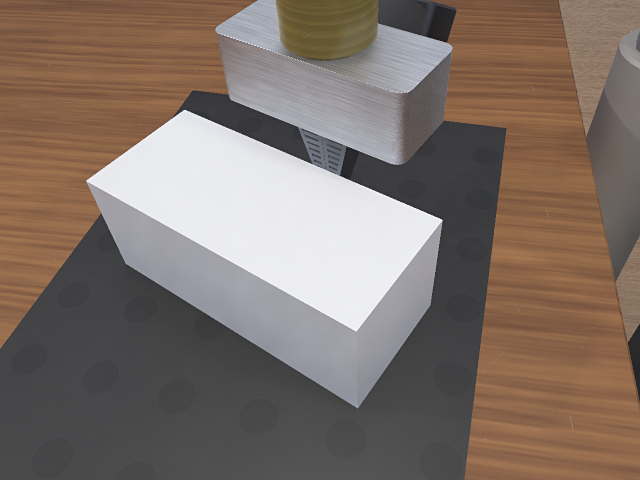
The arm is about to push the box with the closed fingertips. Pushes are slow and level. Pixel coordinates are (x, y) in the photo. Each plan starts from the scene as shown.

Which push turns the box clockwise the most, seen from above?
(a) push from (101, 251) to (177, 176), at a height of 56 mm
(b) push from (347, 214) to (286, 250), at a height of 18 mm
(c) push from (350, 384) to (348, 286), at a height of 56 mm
(a)

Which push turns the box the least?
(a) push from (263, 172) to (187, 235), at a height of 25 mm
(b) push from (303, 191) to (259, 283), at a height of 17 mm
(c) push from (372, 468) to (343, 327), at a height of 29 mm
(b)
